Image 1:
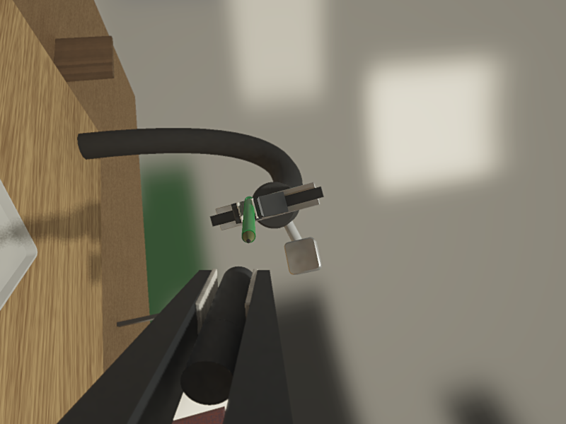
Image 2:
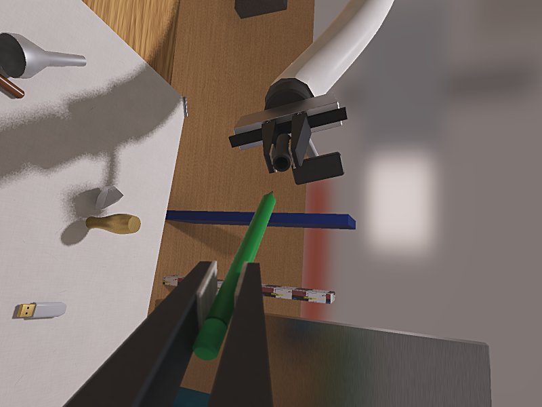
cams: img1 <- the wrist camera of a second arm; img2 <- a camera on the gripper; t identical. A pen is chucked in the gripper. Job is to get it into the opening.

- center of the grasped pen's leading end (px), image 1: [248, 242]
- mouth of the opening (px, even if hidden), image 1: [239, 281]
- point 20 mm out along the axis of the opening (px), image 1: [245, 261]
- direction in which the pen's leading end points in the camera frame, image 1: [0.12, 0.24, -0.96]
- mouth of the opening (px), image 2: [281, 163]
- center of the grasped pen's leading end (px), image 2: [272, 191]
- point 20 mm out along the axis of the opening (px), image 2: [280, 173]
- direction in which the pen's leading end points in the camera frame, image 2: [0.18, -0.49, 0.86]
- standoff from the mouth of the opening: 53.4 mm
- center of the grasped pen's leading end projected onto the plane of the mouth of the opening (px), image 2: [277, 160]
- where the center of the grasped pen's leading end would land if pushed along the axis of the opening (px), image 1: [233, 288]
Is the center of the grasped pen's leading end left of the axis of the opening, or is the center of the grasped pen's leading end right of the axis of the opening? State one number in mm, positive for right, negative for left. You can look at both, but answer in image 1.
-1.4
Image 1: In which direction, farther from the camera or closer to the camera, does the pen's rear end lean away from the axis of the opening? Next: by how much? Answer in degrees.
farther, 3.8 degrees
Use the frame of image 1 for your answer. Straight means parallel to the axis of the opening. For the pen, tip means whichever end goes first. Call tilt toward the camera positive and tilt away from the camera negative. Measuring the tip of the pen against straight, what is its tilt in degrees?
+3.8°
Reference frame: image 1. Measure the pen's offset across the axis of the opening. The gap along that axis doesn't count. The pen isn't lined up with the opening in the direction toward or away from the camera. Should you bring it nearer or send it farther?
Nearer
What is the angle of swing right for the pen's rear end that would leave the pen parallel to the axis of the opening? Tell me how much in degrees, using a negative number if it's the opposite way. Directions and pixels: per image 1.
5.7
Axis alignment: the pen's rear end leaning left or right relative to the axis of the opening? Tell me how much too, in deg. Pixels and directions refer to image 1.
left, 5.7 degrees
